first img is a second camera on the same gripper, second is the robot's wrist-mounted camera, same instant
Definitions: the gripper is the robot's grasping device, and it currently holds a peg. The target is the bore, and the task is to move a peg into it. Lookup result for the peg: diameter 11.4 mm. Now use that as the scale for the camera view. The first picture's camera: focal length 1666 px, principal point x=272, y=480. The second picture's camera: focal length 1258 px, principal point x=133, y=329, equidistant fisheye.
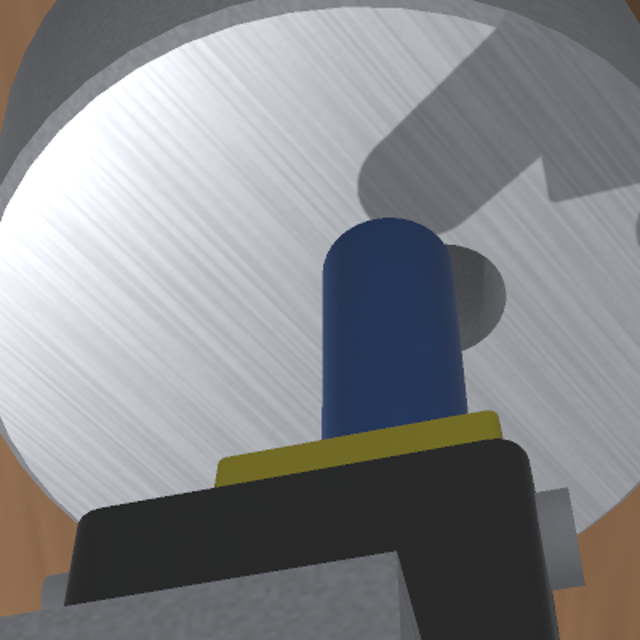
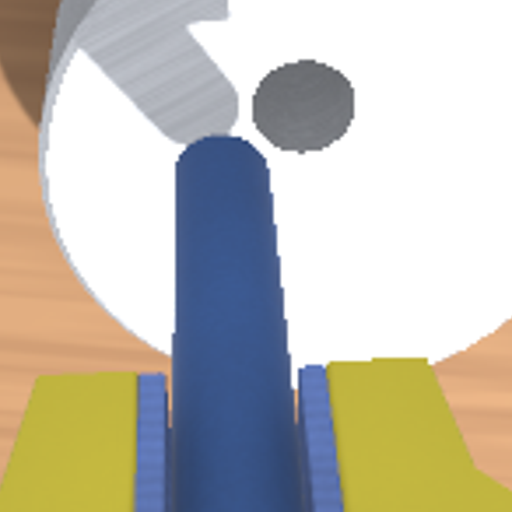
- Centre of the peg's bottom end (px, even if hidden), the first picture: x=387, y=265
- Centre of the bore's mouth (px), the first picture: x=437, y=301
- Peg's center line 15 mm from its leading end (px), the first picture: x=392, y=367
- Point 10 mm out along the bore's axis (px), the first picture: x=448, y=365
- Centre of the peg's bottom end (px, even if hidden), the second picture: x=221, y=169
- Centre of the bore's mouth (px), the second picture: x=303, y=107
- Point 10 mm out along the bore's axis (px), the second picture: x=313, y=148
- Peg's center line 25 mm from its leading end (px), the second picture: x=228, y=304
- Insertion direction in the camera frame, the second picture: [0.01, -0.62, 0.79]
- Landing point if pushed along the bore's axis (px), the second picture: x=217, y=136
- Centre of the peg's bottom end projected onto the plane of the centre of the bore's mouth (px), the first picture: x=381, y=216
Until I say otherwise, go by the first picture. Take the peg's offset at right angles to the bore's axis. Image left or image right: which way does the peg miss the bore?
Image left
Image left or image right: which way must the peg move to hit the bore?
Image right
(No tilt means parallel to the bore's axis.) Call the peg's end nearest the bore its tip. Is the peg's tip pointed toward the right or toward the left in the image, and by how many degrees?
Toward the right, 2.3°
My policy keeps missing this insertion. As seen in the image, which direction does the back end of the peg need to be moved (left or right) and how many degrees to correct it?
Right, 2.3 degrees
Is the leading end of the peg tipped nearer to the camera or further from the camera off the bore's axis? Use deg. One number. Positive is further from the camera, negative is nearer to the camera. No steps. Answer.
+1.1
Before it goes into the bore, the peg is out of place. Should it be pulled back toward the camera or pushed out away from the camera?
Pushed out
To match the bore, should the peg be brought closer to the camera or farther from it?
Farther
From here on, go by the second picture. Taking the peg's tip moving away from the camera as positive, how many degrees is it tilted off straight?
-2.1°
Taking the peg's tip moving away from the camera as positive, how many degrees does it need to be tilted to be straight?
2.1°
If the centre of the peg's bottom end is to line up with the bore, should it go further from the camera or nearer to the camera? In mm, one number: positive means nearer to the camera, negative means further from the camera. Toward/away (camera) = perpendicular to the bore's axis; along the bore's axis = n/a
+2.1
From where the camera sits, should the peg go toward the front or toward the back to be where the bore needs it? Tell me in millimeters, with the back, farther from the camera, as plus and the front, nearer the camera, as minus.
-2.1 mm
